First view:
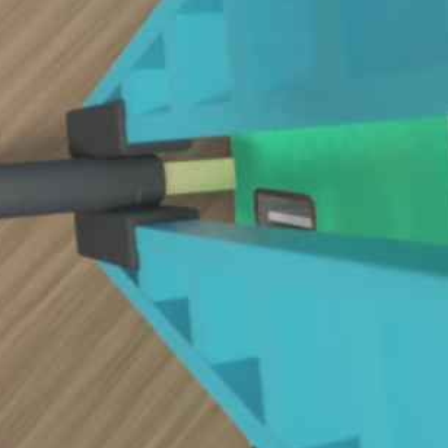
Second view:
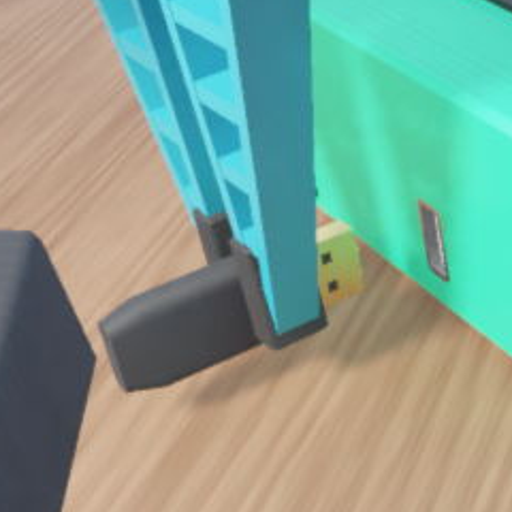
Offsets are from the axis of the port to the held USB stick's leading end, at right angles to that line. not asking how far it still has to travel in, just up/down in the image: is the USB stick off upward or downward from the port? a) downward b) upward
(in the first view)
b
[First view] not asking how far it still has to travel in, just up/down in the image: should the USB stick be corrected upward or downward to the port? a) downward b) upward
a
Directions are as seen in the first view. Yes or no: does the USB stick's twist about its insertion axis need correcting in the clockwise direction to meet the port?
Yes
